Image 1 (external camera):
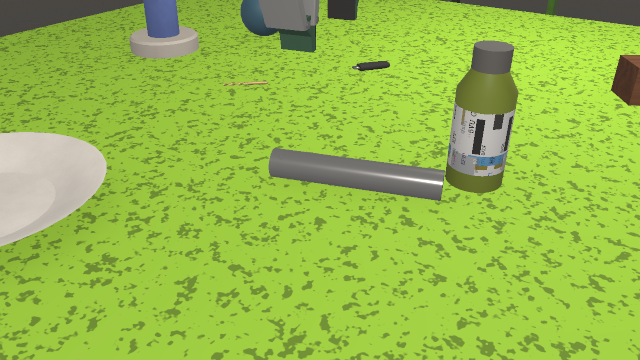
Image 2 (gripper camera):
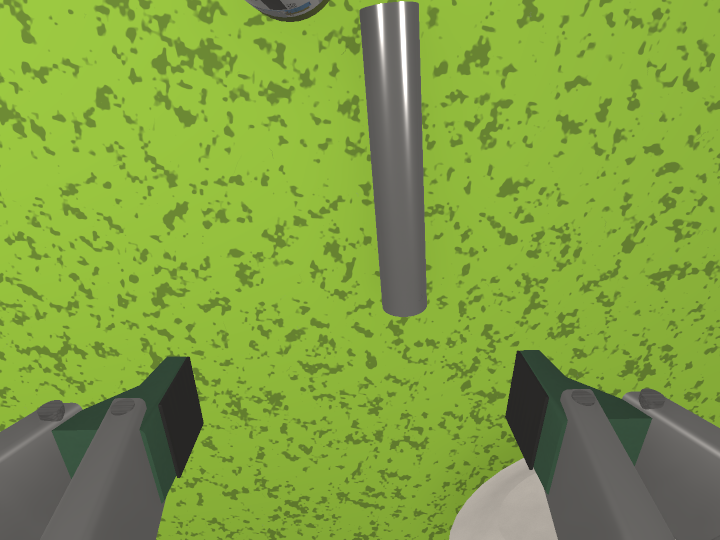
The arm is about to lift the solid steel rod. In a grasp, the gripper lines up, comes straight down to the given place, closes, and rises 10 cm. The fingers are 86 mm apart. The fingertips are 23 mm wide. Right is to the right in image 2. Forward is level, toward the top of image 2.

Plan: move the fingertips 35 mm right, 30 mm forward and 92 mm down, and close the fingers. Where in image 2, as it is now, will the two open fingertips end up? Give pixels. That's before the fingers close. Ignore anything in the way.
(334, 197) and (526, 195)

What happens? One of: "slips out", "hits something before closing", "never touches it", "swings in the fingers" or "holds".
slips out

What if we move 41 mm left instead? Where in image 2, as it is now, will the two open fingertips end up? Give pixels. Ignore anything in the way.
(43, 393) and (360, 387)

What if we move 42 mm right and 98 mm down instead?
(350, 254) and (525, 252)
